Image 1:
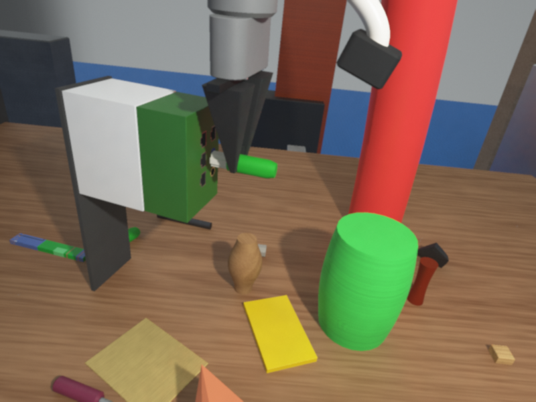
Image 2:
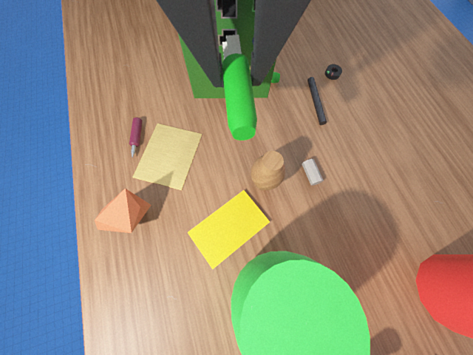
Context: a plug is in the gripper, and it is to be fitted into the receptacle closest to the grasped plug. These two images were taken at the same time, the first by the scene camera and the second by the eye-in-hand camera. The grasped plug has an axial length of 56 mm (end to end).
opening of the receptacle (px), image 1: (203, 159)
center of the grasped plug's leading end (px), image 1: (212, 158)
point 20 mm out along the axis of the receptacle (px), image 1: (225, 164)
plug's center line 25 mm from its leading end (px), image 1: (240, 163)
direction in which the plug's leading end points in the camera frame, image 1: [-0.97, -0.20, 0.17]
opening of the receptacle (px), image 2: (229, 40)
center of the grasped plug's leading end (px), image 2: (232, 45)
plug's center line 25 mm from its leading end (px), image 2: (237, 80)
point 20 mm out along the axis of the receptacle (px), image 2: (229, 67)
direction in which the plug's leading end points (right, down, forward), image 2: [-0.10, -0.94, 0.33]
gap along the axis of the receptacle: 7.0 mm
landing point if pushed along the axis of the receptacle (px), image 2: (232, 36)
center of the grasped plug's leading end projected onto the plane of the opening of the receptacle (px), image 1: (204, 156)

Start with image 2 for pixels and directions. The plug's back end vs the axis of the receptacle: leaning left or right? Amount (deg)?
5° right

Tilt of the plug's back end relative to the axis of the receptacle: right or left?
right

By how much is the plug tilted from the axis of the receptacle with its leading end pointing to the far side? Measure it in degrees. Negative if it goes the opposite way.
0

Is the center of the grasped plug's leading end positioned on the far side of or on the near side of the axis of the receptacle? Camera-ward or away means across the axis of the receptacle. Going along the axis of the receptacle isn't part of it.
near side

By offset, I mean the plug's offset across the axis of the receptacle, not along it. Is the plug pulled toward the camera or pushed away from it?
pulled
